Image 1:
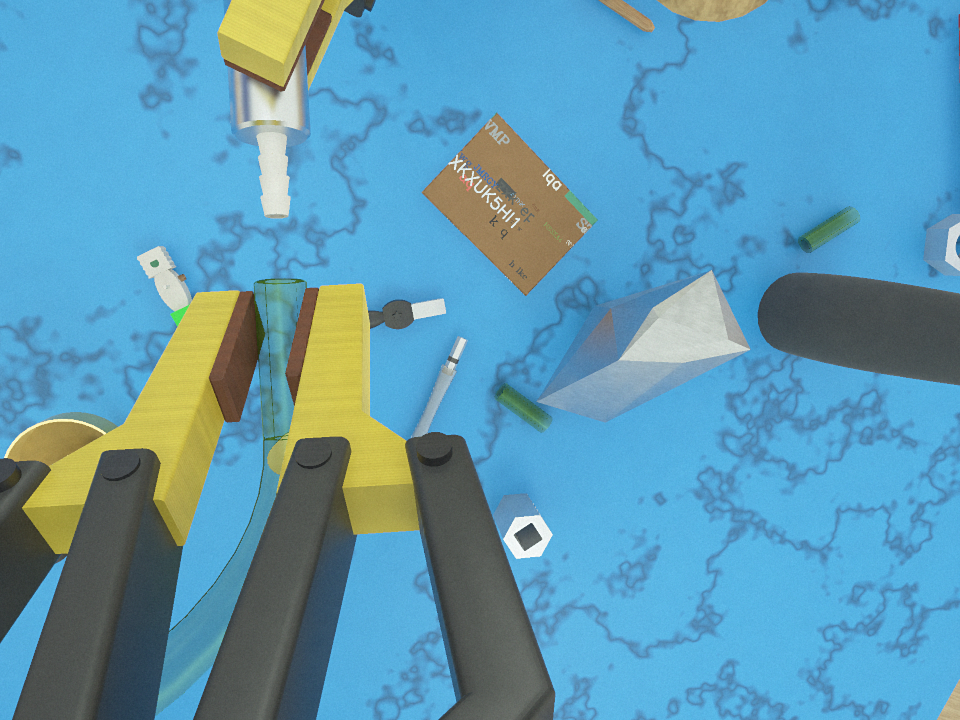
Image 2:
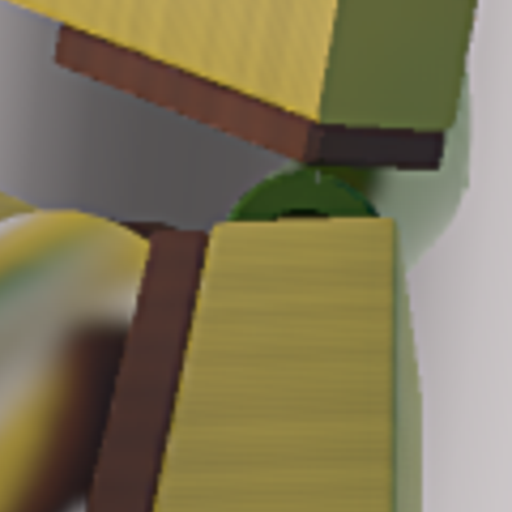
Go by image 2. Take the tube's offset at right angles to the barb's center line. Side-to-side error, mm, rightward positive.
6 mm
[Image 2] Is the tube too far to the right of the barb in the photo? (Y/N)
Y
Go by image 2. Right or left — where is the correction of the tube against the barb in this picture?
Left
